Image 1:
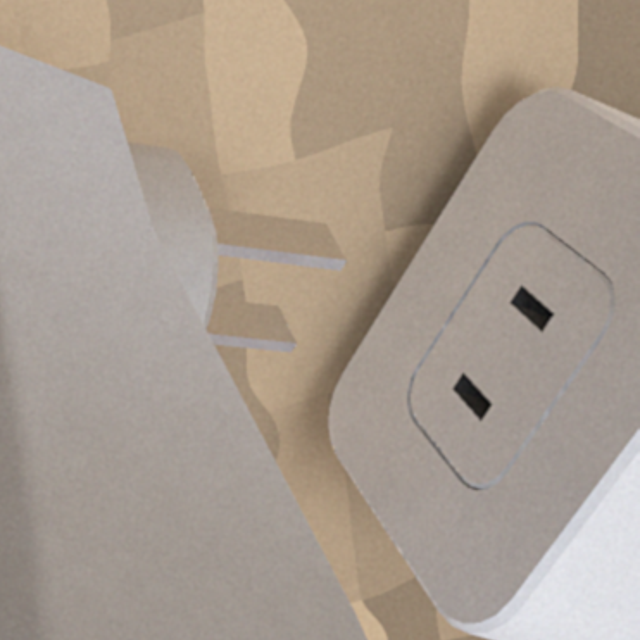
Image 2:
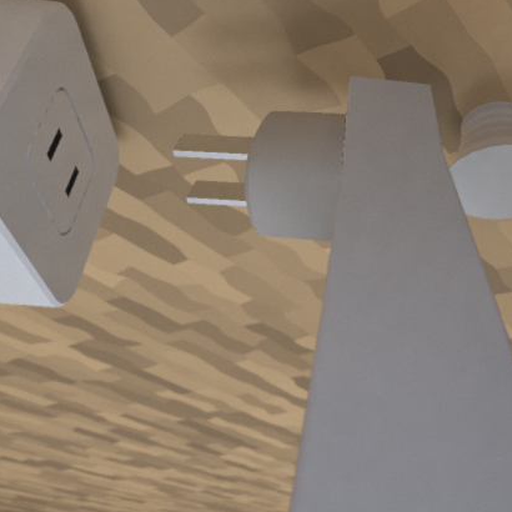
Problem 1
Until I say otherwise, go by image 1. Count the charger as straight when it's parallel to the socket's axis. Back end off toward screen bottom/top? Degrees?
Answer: Toward screen bottom, 11.3°
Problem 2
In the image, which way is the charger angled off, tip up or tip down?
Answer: Tip up
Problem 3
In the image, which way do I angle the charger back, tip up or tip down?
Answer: Tip down
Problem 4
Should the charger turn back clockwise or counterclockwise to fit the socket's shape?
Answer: counterclockwise
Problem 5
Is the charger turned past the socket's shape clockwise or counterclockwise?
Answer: clockwise
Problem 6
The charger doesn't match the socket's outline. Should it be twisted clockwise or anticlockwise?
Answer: anticlockwise
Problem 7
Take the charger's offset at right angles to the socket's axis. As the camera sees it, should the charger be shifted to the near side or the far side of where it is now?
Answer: the near side
